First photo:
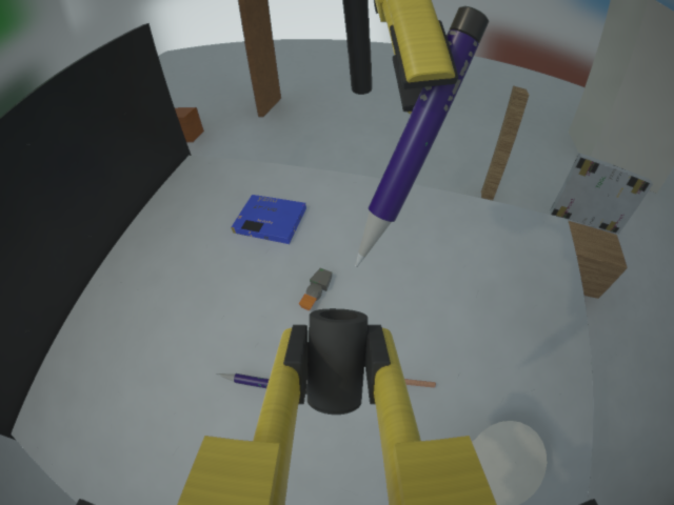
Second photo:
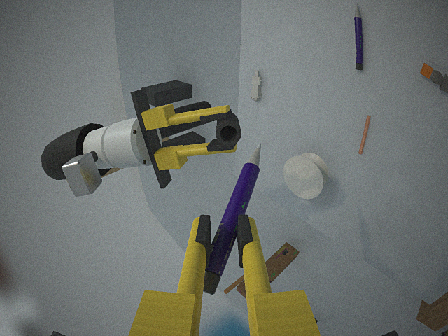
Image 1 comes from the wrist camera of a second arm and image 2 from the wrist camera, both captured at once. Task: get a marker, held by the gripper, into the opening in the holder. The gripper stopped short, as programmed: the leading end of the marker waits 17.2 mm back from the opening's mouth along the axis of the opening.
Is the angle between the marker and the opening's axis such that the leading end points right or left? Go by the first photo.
left
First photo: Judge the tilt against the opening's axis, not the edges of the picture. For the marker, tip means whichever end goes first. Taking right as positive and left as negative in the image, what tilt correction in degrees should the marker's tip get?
19.8°
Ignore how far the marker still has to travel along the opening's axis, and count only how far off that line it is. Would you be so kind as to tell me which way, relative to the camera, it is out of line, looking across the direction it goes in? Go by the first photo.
Away from the camera
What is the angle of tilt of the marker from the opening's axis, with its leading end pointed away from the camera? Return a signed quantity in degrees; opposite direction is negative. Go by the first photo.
+25.3
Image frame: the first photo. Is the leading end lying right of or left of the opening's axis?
right
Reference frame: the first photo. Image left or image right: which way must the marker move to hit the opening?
Image left
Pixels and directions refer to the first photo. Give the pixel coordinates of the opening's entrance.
(338, 314)
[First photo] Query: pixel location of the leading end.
(356, 266)
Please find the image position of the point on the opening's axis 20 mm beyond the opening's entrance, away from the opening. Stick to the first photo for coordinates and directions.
(341, 264)
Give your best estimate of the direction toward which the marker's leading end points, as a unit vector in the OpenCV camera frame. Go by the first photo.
[-0.36, 0.81, 0.46]
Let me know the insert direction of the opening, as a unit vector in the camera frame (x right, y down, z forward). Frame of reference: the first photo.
[-0.05, 1.00, 0.05]
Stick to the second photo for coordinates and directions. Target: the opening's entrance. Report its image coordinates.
(228, 133)
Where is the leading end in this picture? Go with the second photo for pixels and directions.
(260, 143)
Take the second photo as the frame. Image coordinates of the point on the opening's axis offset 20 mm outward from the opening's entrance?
(229, 141)
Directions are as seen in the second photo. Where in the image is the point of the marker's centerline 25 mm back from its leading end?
(252, 165)
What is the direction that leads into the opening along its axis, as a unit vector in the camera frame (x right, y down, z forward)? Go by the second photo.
[0.00, -0.46, 0.89]
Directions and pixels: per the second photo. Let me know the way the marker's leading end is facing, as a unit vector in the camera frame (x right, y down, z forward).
[0.35, -0.74, 0.57]
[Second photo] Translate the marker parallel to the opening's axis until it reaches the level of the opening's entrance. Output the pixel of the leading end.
(257, 136)
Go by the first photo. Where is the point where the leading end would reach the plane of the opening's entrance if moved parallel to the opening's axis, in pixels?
(354, 302)
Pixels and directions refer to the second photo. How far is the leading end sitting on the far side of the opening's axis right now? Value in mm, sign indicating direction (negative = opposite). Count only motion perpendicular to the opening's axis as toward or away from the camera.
+9.2
